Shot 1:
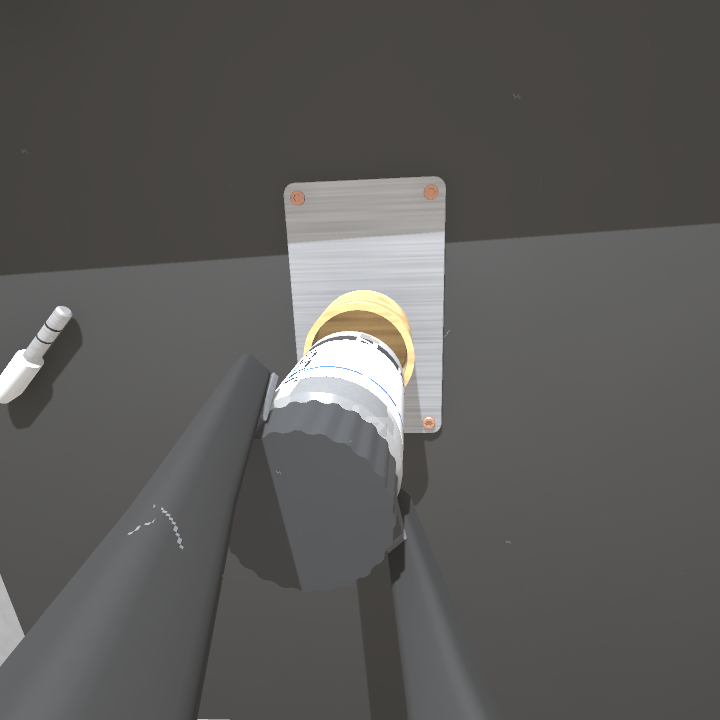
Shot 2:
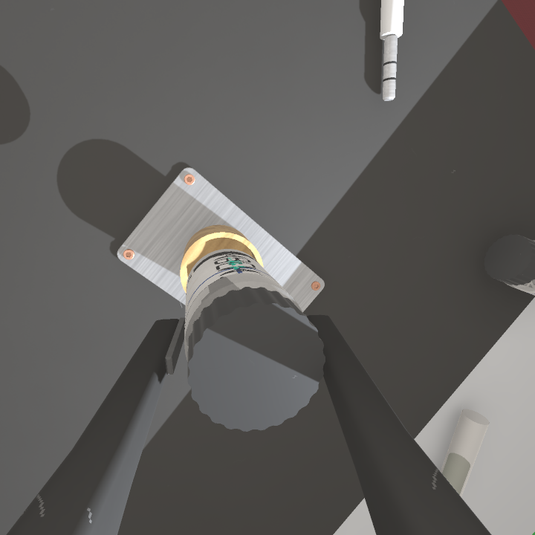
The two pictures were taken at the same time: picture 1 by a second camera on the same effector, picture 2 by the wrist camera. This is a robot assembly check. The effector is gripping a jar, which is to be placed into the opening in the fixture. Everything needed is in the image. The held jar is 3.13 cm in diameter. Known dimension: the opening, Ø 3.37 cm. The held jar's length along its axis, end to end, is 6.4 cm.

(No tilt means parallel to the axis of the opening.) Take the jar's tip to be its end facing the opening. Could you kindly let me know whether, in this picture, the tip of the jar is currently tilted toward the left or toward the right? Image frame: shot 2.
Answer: The tip is tilted toward the left.

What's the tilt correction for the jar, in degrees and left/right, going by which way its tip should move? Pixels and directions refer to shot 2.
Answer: 2° right

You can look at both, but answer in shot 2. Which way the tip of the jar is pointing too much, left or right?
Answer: It points too much to the left.
